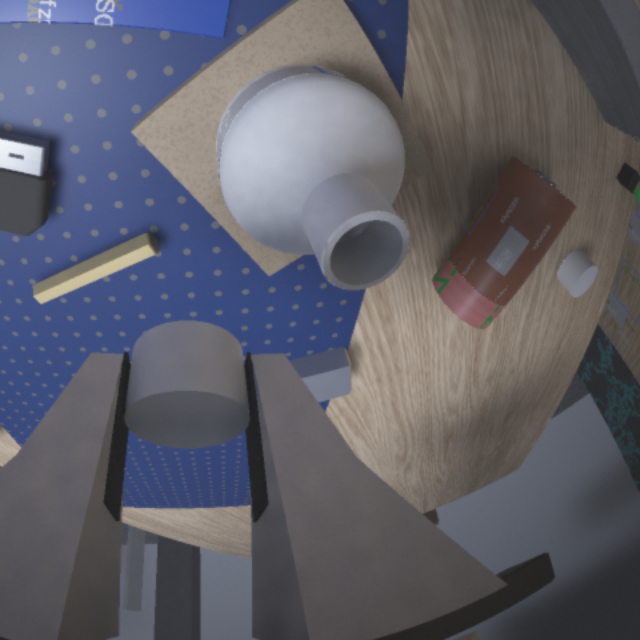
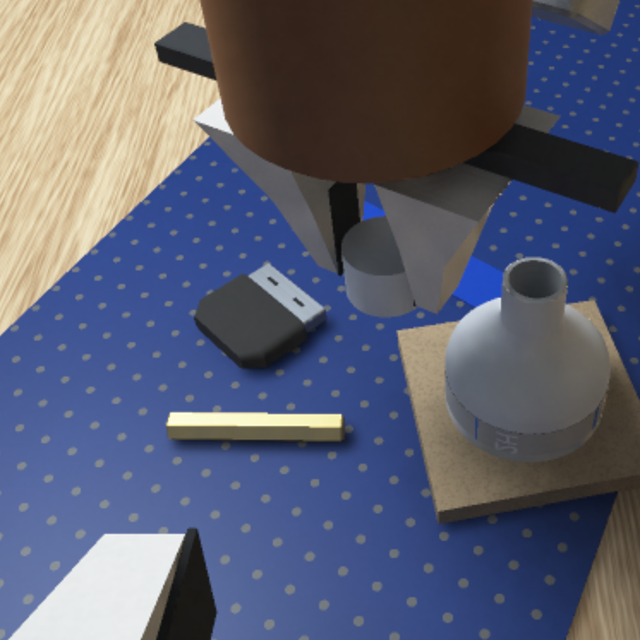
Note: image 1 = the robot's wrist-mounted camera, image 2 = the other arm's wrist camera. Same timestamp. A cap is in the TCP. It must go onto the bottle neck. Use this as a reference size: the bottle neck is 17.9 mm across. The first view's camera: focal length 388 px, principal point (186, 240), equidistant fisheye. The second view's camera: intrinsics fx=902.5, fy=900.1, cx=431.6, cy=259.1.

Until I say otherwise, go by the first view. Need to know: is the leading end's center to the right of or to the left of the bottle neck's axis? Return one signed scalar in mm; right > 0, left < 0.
-38.1

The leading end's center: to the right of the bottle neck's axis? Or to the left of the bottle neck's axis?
left

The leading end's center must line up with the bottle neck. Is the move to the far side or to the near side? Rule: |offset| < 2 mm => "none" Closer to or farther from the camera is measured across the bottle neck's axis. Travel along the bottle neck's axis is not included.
near side

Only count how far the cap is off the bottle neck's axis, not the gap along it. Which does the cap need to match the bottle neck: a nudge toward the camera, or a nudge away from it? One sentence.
It needs a nudge toward the camera.
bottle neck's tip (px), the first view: (367, 254)
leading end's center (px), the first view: (187, 356)
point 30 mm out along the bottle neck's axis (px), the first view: (437, 392)
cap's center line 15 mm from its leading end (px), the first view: (187, 420)
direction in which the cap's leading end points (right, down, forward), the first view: [0.01, -0.57, 0.82]
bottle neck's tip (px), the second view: (535, 278)
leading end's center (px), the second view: (387, 287)
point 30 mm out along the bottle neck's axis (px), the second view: (543, 195)
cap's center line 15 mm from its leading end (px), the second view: (385, 246)
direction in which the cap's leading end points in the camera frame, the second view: [0.01, 0.72, 0.70]
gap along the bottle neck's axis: 2.6 mm
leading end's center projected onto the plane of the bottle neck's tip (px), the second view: (388, 293)
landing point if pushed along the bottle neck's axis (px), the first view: (187, 346)

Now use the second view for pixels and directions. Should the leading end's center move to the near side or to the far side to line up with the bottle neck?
far side

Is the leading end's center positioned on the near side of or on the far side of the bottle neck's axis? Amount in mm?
near side, 6.5 mm
